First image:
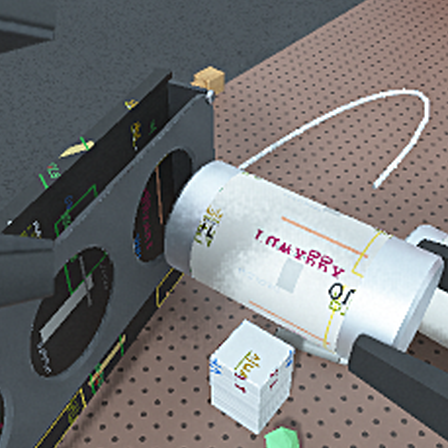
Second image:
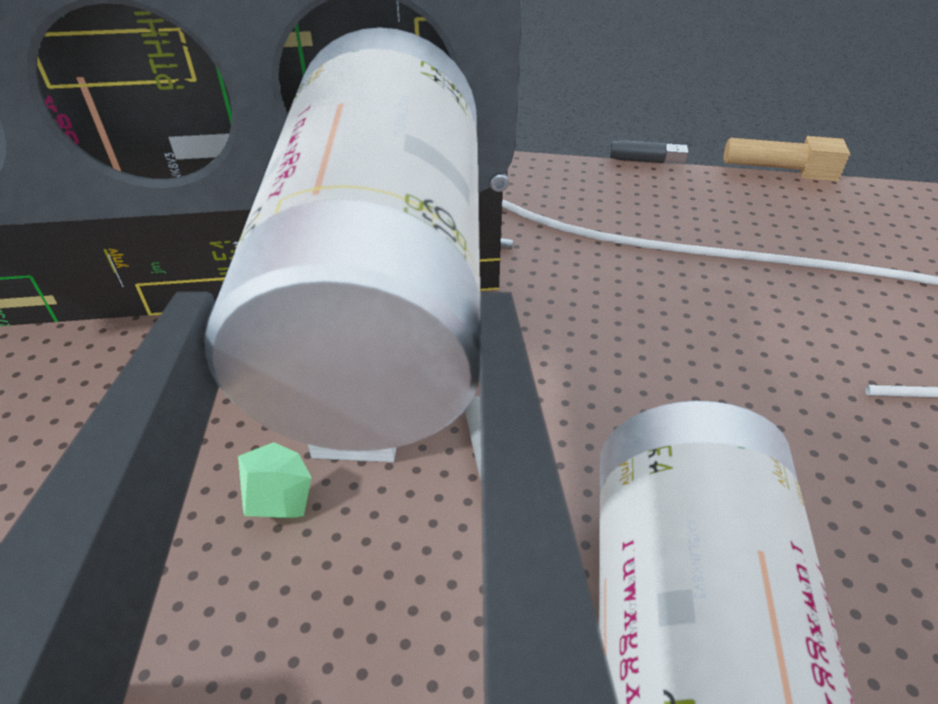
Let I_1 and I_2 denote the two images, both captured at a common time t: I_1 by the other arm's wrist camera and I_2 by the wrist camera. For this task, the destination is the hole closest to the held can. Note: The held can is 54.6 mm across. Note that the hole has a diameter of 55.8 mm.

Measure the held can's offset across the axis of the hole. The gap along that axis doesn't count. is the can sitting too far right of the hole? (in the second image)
yes
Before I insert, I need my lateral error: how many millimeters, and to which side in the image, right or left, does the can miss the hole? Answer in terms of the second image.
5.9 mm, right
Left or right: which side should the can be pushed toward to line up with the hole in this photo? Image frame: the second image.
left
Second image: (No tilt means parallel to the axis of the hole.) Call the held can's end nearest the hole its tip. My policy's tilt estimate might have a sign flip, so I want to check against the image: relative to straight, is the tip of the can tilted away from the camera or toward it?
The tip is tilted toward the camera.
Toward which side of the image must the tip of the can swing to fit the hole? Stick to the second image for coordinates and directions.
Left
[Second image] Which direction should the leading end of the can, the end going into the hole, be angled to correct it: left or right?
left
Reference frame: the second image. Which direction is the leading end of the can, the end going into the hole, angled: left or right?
right
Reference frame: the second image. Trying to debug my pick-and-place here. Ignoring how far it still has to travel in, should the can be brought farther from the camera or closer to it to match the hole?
Closer
